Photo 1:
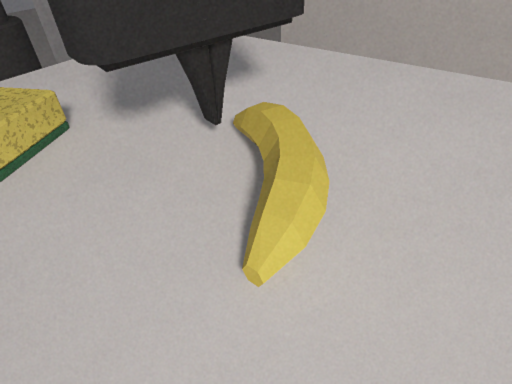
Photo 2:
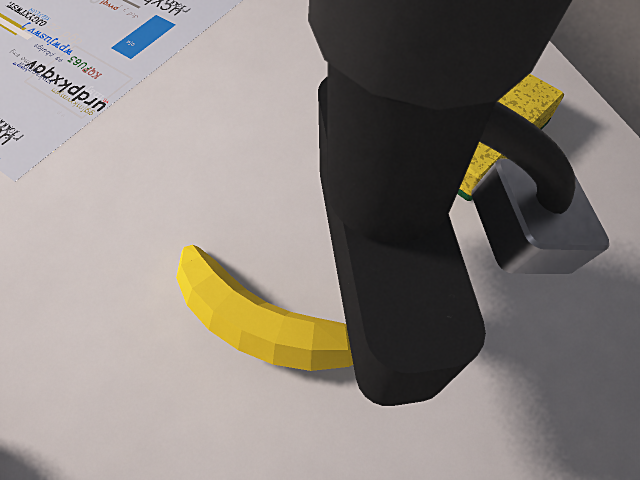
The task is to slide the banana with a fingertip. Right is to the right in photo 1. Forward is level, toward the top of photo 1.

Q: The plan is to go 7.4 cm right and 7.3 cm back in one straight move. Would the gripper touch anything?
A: Yes.
